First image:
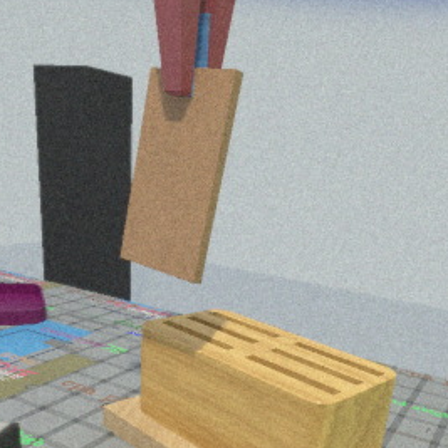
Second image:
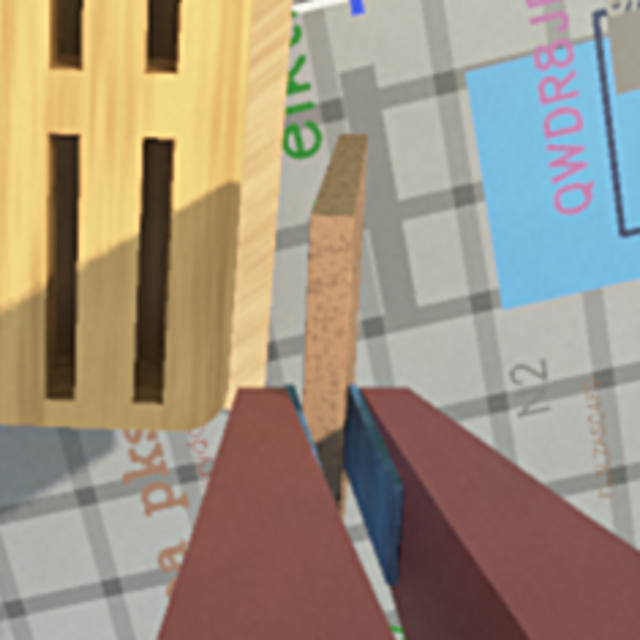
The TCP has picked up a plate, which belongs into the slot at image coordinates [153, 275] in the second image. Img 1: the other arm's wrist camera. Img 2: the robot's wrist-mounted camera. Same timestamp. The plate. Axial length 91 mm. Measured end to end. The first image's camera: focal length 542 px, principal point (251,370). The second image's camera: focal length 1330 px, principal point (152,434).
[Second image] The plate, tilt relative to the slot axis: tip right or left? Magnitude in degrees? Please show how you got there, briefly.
Tip at (346,290)
50 mm back along its center line: (335,362)
If it were straight, that would be at (392,374)
The difference has a component of 57.4 px left
At about 6.8 px/mm, that's 57.4 / 6.8 = 8.4 mm
Its rear end leans asin(8.4 / 50) = 10° that way, so its tip points right
Final answer: 10° right
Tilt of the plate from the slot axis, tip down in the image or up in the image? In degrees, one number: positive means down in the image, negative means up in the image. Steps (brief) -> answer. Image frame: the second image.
Tip at (346,290)
50 mm back along its center line: (335,362)
If it were straight, that would be at (392,374)
The difference has a component of 10.0 px up in the image
At about 6.54 px/mm, that's 10.0 / 6.54 = 1.5 mm
Its rear end leans asin(1.5 / 50) = 2° that way, so its tip points down in the image
Final answer: +2
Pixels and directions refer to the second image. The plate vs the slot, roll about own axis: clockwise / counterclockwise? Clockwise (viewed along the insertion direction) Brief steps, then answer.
Across its tip, its midline runs from (332,290) to (359,291)
Matched to the slot, that would run from (332,289) to (359,291)
So it's rolled about 2° counterclockwise
Final answer: Counterclockwise
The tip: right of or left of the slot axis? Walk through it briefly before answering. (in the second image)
Tip at (346,290), slot at (153,275)
Gap along the axis ≈ 41.5 mm
Pushed straight in, it lands at (319,242)
Its miss has a component of 165.3 px right
Scale that way ≈ 4.7 px/mm
Offset = 165.3 / 4.7 = 35.2 mm
Final answer: Right
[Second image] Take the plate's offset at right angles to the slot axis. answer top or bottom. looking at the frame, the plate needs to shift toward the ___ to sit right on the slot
bottom
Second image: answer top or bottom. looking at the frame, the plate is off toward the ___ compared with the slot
top
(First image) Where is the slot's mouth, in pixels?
(196,334)
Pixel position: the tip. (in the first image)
(158,270)
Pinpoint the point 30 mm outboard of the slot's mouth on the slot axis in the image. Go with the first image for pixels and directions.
(199,282)
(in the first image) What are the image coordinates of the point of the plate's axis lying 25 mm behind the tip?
(167,218)
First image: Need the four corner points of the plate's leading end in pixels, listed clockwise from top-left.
(120,257), (127,258), (200,284), (193,283)
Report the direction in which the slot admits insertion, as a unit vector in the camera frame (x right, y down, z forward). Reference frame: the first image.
[-0.09, 0.93, 0.37]
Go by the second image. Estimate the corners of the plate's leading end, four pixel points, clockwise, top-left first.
(339,133), (368,134), (352,437), (325,435)
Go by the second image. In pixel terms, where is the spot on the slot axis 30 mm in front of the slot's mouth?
(153,311)
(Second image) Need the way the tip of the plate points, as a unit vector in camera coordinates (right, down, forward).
[0.17, -0.31, 0.94]
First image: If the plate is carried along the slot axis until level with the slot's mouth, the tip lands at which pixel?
(156,349)
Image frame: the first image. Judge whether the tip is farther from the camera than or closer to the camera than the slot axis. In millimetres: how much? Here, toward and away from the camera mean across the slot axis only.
28.7 mm closer
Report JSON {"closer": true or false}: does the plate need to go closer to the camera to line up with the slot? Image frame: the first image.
{"closer": false}
